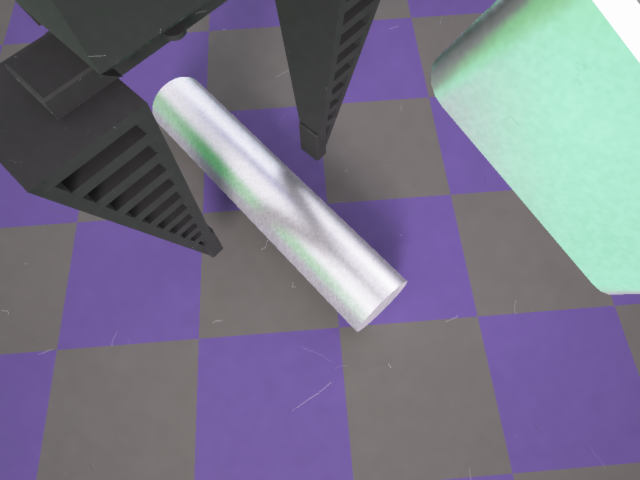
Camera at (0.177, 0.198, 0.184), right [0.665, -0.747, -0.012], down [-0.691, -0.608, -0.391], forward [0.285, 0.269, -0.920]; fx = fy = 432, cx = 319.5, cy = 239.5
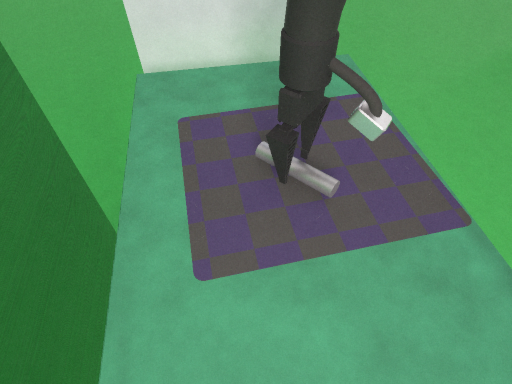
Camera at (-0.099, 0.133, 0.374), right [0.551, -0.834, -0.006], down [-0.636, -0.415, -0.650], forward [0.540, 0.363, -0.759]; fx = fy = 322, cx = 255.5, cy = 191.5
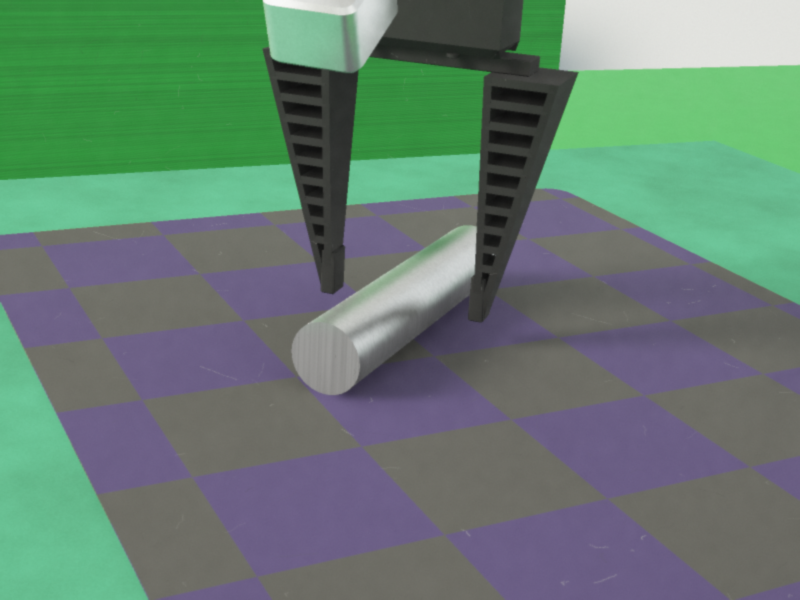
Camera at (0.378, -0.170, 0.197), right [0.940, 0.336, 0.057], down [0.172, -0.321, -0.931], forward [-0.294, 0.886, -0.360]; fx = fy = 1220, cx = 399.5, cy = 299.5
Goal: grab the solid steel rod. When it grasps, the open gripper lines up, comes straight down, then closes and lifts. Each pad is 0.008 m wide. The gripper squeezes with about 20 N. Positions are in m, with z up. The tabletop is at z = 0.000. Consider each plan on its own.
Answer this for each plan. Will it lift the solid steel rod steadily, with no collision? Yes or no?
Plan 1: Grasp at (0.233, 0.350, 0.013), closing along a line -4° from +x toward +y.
No
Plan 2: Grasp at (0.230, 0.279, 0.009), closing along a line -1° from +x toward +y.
Yes
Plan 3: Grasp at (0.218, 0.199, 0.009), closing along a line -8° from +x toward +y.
No
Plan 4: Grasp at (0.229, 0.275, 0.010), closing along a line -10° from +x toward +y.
Yes
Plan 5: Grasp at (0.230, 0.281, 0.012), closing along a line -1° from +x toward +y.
Yes
